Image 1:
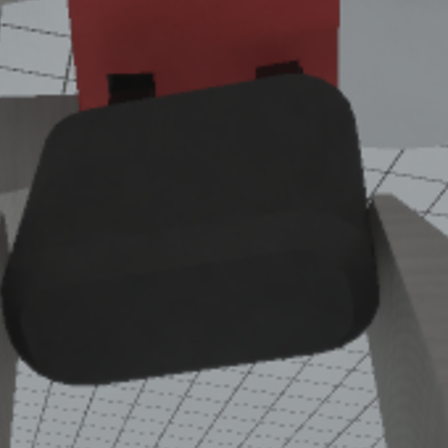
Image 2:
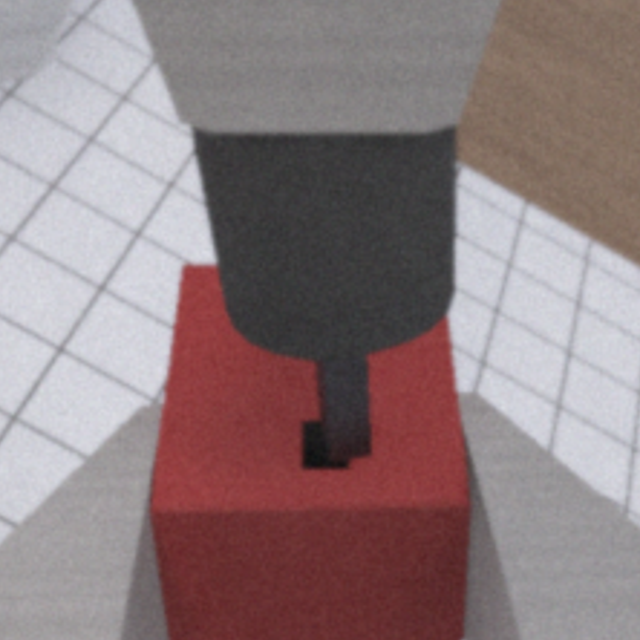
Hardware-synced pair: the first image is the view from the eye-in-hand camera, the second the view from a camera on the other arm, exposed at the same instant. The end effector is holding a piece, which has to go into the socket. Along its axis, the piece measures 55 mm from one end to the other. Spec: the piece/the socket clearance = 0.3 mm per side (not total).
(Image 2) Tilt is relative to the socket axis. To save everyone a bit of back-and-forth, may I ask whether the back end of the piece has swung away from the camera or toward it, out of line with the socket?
Toward
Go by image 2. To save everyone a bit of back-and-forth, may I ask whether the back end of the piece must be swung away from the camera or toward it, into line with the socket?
Away
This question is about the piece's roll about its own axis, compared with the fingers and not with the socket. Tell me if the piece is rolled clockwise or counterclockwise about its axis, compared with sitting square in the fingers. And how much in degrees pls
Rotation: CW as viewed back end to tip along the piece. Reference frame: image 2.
11° counterclockwise
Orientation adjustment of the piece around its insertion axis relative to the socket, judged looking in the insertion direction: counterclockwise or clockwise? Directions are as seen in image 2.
clockwise
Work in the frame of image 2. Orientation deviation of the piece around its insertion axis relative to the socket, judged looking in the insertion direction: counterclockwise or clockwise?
counterclockwise
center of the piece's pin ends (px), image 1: (206, 87)
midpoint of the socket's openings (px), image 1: (205, 84)
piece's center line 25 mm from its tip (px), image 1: (198, 175)
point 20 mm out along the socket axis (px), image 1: (206, 156)
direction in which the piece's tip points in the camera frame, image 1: [0.04, -0.51, 0.86]
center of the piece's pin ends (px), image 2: (325, 364)
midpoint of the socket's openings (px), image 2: (325, 370)
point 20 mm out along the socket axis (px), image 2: (319, 207)
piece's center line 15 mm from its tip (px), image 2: (316, 248)
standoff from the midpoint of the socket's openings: 0.7 mm
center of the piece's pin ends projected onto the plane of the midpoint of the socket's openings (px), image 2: (325, 369)
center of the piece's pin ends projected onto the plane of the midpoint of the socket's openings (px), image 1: (206, 84)
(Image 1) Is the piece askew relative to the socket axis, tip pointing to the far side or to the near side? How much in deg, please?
2° to the far side
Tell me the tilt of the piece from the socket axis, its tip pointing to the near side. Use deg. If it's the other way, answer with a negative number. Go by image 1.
-2
